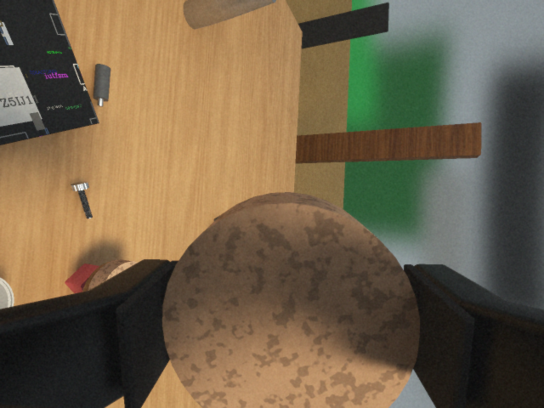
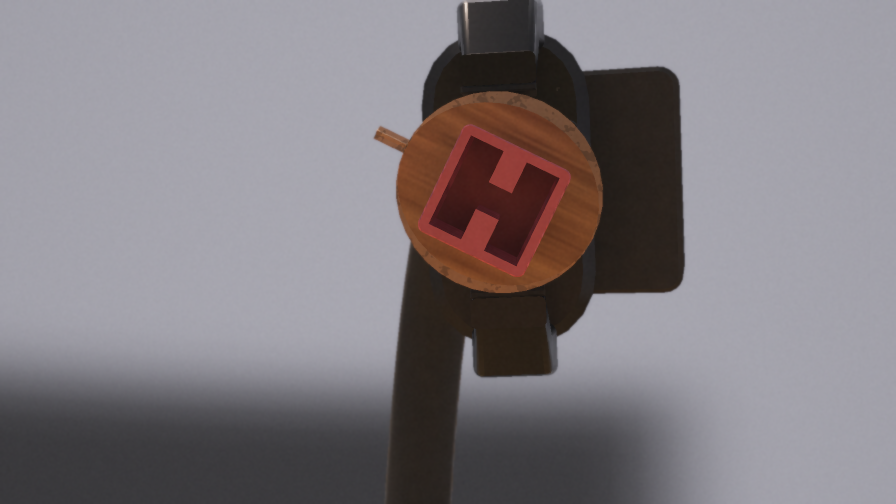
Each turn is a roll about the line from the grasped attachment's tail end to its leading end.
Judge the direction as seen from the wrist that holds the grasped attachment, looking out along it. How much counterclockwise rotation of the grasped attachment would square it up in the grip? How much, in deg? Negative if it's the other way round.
-28
